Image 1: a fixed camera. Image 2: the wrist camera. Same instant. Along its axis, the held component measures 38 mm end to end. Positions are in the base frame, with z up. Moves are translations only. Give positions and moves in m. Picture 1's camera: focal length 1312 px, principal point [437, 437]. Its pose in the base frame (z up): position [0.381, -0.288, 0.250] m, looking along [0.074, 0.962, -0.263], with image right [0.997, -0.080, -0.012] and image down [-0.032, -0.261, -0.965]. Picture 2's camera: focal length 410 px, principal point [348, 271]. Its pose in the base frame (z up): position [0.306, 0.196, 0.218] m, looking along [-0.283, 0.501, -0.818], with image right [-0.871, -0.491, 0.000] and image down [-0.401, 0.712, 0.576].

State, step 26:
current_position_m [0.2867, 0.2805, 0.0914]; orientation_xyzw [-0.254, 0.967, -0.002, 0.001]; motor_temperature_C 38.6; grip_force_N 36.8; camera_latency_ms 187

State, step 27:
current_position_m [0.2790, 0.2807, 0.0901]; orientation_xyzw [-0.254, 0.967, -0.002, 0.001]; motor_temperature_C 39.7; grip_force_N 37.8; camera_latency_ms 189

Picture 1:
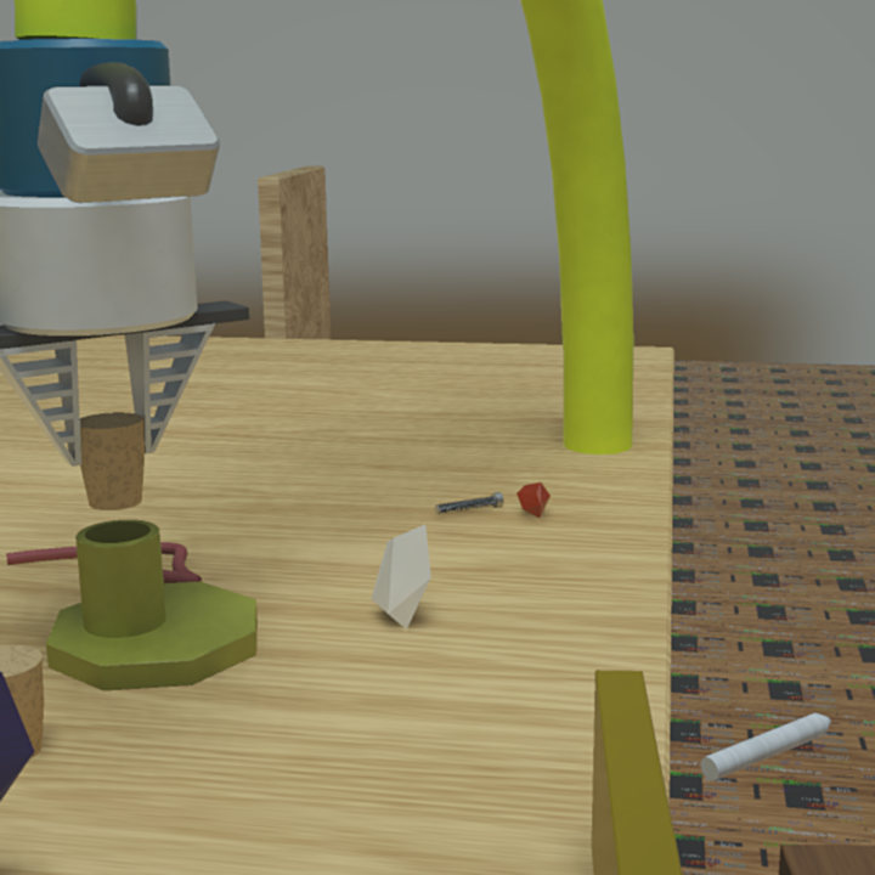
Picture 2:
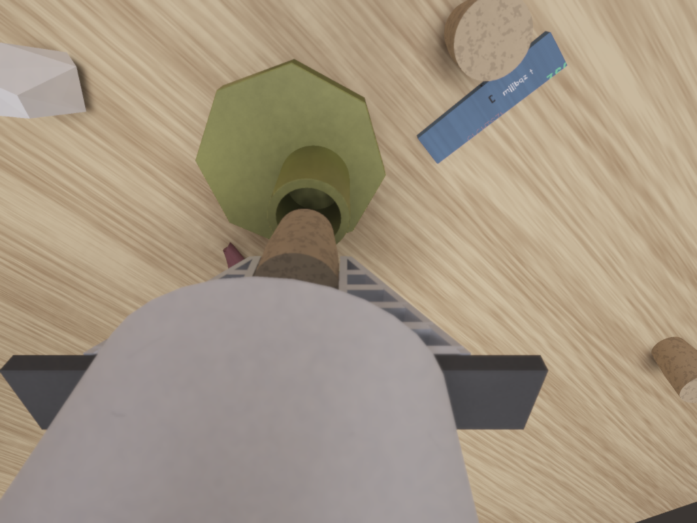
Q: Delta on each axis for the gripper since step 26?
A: [-0.0077, 0.0002, -0.0013]
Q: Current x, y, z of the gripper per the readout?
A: [0.2790, 0.2807, 0.0901]
